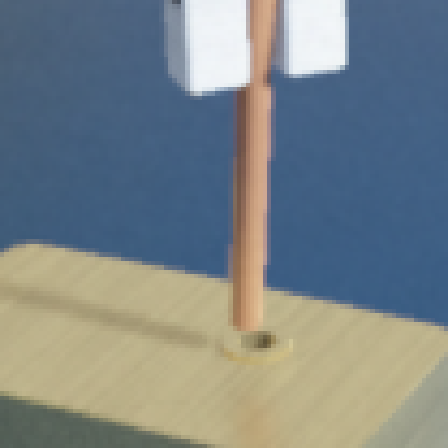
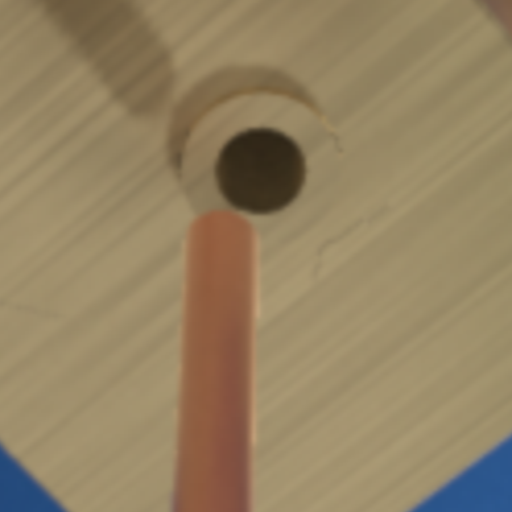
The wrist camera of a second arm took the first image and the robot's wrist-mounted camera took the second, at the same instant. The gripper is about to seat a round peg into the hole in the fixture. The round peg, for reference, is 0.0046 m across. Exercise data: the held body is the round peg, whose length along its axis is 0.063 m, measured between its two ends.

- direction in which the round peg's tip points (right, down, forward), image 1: [-0.07, 0.59, 0.81]
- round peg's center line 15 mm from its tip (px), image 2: (216, 393)
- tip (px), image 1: (245, 320)
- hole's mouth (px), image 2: (260, 171)
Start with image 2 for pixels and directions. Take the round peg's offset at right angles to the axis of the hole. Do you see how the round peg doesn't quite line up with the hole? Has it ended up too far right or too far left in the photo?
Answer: It's ended up too far left.
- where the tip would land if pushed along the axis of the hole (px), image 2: (220, 211)
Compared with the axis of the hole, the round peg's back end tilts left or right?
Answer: left
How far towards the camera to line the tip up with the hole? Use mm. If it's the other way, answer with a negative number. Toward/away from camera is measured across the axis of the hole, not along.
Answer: 2.5
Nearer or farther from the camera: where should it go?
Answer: nearer
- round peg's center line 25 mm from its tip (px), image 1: (250, 184)
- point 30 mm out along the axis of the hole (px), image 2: (276, 355)
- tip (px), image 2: (221, 240)
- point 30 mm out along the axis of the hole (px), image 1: (248, 150)
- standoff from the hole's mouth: 5.2 mm
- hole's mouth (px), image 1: (257, 340)
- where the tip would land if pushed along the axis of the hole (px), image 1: (247, 352)
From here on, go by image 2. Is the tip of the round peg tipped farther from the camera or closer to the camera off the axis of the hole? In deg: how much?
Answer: 15° closer
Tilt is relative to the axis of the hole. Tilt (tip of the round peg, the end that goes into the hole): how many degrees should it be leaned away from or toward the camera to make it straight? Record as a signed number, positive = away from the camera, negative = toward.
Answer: 15°
